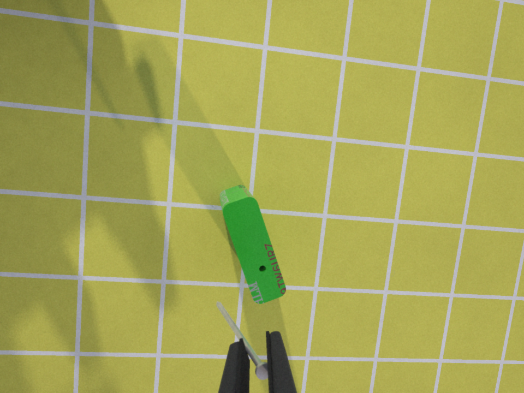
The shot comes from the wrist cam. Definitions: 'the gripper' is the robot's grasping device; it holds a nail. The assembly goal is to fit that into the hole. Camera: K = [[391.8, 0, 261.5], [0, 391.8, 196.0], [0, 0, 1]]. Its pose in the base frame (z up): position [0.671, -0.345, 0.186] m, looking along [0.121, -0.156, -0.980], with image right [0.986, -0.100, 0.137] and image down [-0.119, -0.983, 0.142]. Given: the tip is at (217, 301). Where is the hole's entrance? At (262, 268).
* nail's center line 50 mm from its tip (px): (259, 365)
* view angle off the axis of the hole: 20°
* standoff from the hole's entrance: 1.1 mm
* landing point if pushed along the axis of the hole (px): (216, 300)

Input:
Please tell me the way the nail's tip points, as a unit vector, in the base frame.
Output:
[-0.21, -0.02, -0.98]

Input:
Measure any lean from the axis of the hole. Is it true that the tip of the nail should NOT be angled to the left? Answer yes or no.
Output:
yes

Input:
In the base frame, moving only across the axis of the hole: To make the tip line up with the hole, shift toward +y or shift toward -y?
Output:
+y

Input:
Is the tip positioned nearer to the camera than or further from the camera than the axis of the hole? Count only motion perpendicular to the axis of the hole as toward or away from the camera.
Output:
further

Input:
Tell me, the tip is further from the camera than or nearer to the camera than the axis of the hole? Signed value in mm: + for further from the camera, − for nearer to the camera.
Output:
+8.2

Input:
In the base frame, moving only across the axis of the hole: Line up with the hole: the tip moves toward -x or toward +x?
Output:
+x

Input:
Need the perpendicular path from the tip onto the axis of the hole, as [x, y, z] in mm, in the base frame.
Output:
[19.2, 10.2, 0.0]

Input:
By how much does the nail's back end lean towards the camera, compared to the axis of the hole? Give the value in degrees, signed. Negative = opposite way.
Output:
0
